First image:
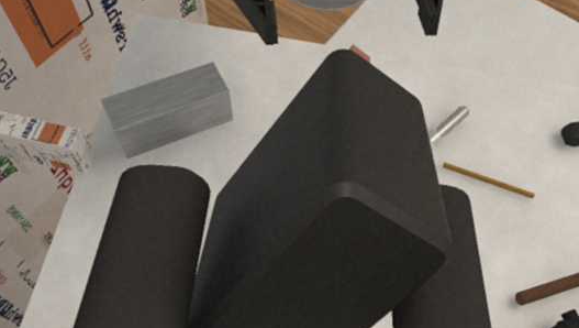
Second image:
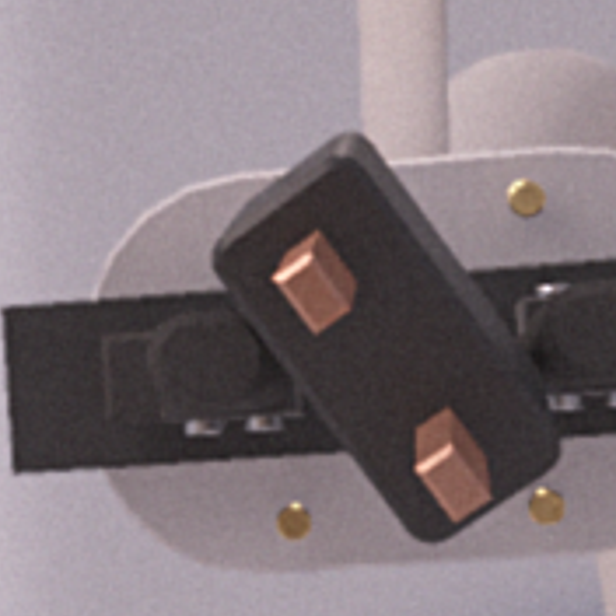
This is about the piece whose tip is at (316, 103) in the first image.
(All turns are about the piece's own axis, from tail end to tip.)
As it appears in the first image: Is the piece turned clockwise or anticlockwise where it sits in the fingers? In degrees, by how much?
32 deg clockwise
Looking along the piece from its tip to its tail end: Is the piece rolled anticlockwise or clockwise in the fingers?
Anticlockwise
